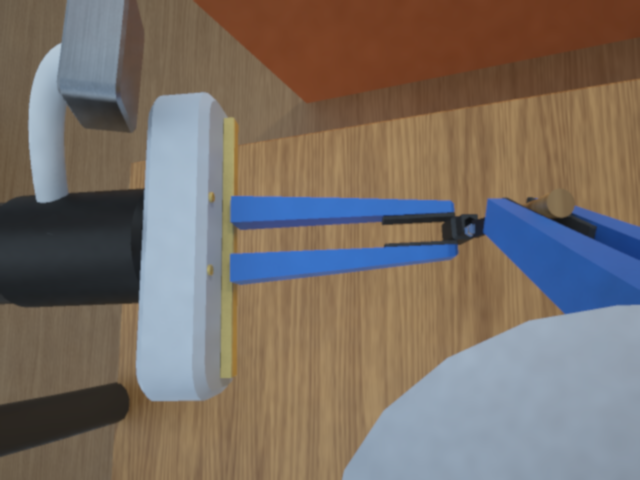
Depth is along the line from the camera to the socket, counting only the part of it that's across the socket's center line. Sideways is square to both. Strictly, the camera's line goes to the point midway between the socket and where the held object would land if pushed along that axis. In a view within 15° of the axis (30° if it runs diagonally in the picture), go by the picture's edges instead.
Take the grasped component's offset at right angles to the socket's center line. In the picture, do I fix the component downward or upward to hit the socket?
Fix it upward in the picture.

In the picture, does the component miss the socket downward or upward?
It misses downward in the picture.

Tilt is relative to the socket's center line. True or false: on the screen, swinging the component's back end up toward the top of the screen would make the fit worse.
False

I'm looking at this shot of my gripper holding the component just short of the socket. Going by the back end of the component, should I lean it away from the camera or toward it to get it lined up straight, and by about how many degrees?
Away from the camera, 4.6°

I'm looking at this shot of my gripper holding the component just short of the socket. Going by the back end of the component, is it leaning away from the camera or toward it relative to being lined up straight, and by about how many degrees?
Toward the camera, 4.6°

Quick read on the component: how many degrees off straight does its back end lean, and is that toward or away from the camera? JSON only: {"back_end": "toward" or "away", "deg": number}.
{"back_end": "toward", "deg": 4.6}

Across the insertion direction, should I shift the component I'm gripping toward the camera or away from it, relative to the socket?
I should shift it away from the camera.
